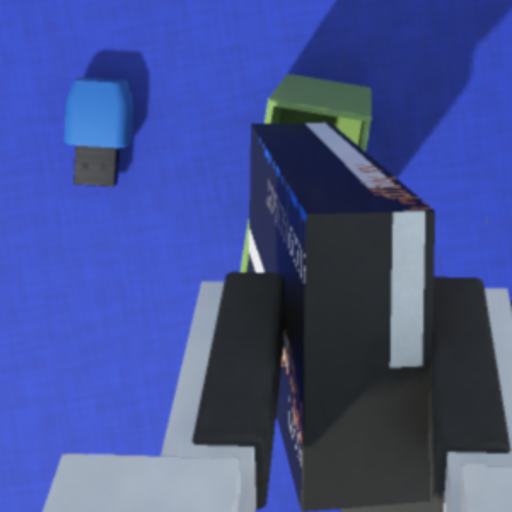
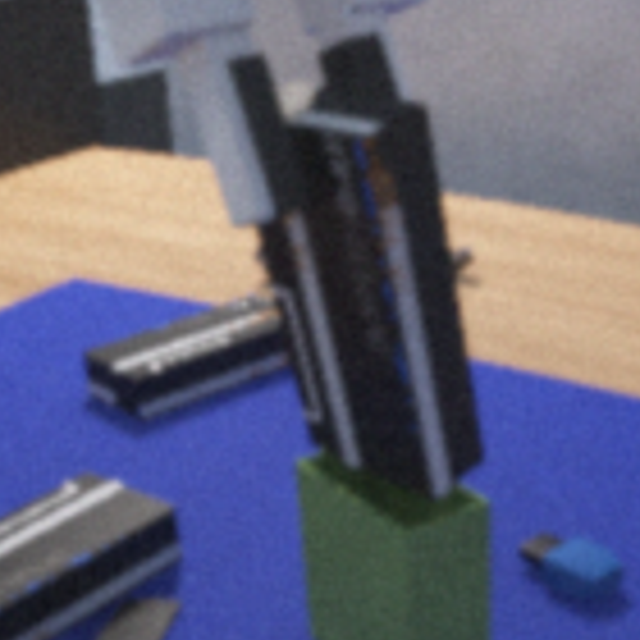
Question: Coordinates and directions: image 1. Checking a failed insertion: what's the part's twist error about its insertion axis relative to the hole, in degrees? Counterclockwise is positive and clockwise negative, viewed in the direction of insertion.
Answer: 8°
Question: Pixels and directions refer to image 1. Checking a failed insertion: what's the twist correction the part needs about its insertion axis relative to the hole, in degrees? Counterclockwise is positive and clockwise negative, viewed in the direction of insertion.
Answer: -8°
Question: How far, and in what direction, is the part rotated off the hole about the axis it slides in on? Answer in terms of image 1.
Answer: 8 degrees counterclockwise
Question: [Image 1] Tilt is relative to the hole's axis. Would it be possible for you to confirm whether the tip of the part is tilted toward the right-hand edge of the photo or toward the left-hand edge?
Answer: It is tilted toward the left-hand edge.
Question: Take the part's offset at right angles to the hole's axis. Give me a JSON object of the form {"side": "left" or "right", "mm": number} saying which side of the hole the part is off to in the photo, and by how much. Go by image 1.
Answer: {"side": "left", "mm": 2.7}
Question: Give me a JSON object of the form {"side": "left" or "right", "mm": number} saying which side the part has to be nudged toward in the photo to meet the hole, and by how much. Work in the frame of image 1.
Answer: {"side": "right", "mm": 2.7}
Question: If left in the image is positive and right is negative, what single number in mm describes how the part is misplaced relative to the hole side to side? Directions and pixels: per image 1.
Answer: +2.7 mm
